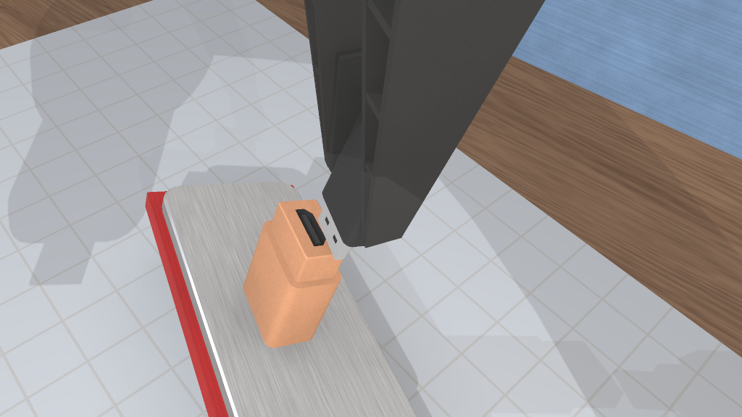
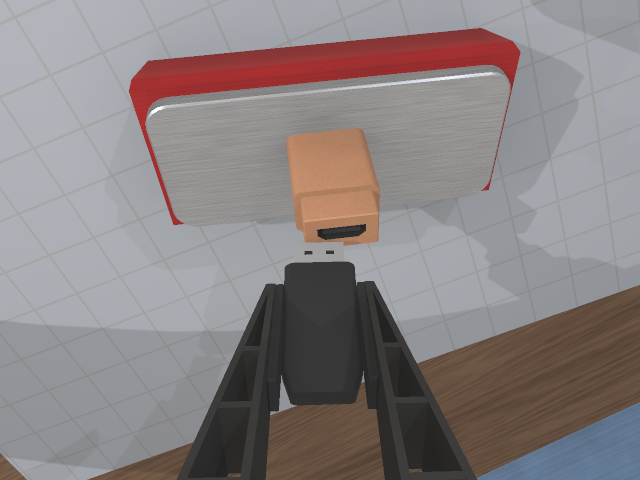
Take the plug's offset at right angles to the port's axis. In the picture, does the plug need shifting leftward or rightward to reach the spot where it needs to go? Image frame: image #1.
It needs shifting leftward.
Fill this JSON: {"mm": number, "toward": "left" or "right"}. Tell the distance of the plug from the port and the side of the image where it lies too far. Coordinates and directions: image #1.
{"mm": 6.7, "toward": "right"}
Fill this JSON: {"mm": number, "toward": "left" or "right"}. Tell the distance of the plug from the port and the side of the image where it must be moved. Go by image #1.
{"mm": 6.7, "toward": "left"}
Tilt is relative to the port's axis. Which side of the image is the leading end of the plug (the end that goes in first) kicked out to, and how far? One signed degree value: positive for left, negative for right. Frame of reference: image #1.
3.2°
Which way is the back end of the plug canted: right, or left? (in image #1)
It's canted right.
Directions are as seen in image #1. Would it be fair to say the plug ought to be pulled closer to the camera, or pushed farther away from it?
pushed
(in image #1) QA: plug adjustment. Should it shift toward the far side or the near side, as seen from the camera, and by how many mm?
Far side, 3.6 mm
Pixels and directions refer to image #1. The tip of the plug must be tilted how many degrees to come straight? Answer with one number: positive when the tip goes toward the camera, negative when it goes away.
+4.2°
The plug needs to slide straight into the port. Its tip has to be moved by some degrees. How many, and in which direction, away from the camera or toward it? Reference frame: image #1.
4.2 degrees, toward the camera.
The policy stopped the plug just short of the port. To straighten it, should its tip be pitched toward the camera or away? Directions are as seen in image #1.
Its tip should be pitched toward the camera.
